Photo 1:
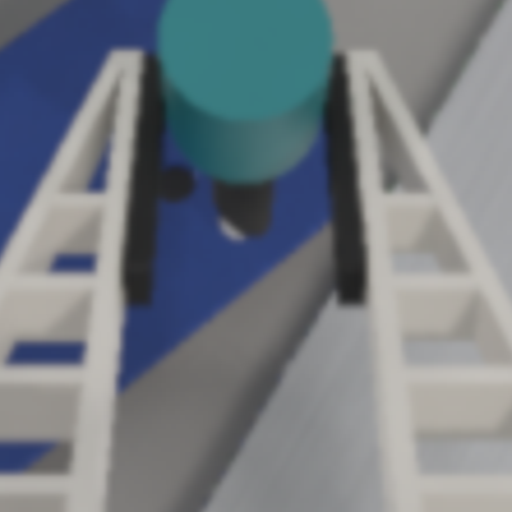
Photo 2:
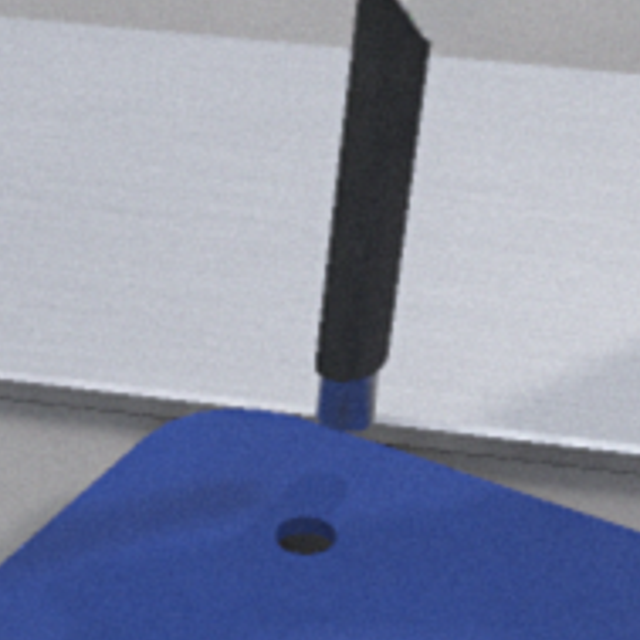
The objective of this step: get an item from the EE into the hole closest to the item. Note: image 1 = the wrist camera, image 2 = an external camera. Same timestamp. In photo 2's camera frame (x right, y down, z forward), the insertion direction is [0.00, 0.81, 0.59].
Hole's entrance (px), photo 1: (174, 181)
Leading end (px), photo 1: (241, 217)
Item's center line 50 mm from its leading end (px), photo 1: (244, 86)
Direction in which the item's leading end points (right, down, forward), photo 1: [-0.01, 0.35, 0.94]
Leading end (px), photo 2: (344, 417)
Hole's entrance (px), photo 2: (305, 535)
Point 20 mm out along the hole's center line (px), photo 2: (309, 344)
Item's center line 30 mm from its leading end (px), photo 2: (383, 111)
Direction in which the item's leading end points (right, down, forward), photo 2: [-0.08, 0.84, 0.54]
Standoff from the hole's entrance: 5.7 mm
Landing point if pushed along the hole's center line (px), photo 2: (342, 468)
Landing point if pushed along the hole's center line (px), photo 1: (241, 232)
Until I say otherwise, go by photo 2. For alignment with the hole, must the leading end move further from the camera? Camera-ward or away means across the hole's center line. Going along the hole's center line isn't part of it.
No
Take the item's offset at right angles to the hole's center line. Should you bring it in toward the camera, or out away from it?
In toward the camera
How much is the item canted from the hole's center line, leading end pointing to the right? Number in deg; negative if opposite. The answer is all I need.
-5
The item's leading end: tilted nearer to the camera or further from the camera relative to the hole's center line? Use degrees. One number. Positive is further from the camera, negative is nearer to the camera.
-3
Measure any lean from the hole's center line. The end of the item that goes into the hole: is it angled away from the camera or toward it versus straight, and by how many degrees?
Toward the camera, 3°
